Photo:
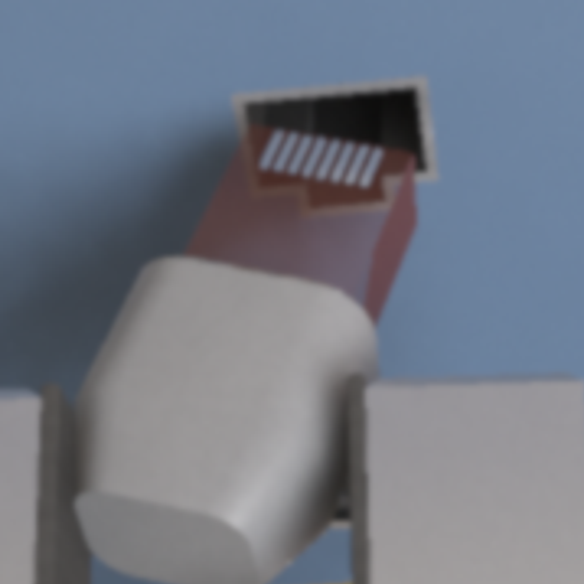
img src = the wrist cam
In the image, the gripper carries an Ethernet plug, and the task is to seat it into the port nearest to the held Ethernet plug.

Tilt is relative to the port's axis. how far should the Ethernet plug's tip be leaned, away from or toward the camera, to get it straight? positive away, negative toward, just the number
+11°

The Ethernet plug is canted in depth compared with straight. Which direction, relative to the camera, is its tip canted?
Toward the camera

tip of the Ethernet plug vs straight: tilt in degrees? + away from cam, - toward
-11°

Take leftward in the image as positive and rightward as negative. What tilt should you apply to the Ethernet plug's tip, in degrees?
17°

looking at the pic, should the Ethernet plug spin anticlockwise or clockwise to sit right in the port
anticlockwise

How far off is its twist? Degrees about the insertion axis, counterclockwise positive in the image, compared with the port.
-5
